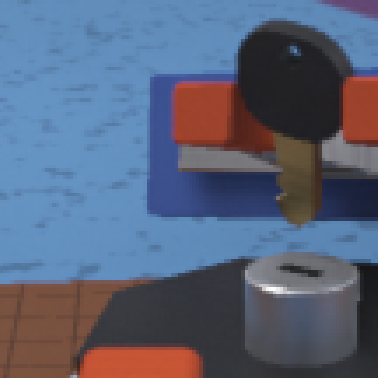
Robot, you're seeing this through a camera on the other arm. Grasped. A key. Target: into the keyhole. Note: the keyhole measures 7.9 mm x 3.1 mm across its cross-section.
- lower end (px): (297, 221)
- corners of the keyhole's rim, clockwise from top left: (276, 269), (285, 263), (327, 271), (318, 277)
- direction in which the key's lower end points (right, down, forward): [0.01, 0.79, 0.62]

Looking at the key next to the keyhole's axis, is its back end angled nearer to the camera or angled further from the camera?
nearer

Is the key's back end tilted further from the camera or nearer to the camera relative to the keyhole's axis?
nearer

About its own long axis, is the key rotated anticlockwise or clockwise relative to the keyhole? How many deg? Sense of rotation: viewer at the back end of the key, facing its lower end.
Can't tell exactly from this view: probably between 25° clockwise and 12° anticlockwise. I'd look again from closer, or from another side.
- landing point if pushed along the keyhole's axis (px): (297, 267)
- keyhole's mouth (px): (301, 270)
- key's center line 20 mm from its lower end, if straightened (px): (298, 104)
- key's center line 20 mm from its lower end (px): (296, 122)

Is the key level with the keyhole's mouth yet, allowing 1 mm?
no
